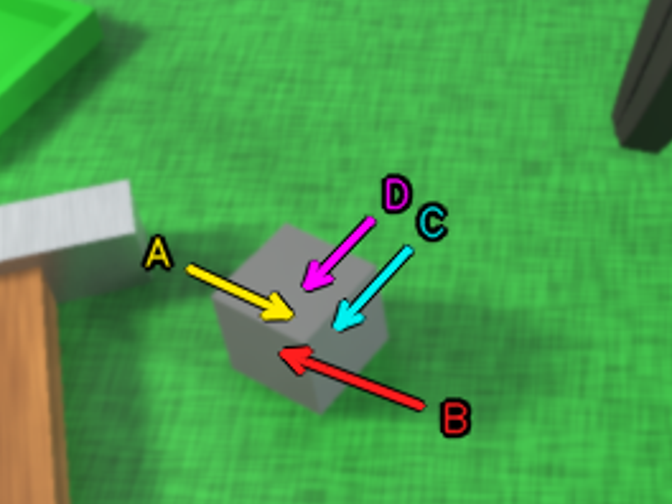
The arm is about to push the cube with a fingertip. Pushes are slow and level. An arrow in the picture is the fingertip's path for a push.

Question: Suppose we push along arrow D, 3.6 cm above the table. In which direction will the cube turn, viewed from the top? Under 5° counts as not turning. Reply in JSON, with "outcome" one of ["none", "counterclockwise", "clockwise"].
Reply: {"outcome": "none"}
